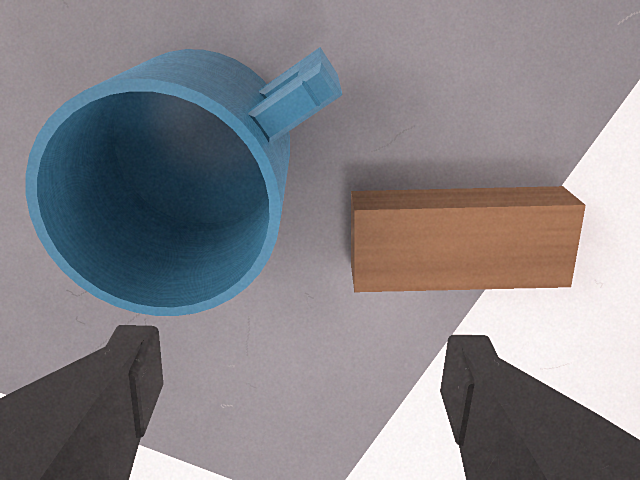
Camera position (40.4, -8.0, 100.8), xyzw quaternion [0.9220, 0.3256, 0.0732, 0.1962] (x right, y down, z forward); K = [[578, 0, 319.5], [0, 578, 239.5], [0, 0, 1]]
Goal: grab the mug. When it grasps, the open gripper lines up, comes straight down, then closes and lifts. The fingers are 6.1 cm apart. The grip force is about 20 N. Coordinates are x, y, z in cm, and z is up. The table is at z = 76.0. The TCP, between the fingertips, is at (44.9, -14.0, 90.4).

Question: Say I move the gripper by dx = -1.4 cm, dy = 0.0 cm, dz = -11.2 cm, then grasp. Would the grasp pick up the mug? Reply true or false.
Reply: true

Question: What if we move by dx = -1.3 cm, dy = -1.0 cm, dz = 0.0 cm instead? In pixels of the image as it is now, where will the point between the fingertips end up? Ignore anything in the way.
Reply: (230, 359)

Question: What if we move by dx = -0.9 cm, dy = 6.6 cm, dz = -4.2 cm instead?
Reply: (446, 60)

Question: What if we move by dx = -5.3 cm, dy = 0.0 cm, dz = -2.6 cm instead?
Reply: (128, 176)

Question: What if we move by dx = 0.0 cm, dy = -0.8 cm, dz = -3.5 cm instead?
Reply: (287, 302)

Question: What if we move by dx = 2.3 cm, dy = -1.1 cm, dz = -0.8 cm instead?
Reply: (348, 418)

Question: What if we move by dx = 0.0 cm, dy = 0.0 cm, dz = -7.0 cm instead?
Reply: (306, 232)

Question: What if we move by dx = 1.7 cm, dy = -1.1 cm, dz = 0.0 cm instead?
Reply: (332, 429)
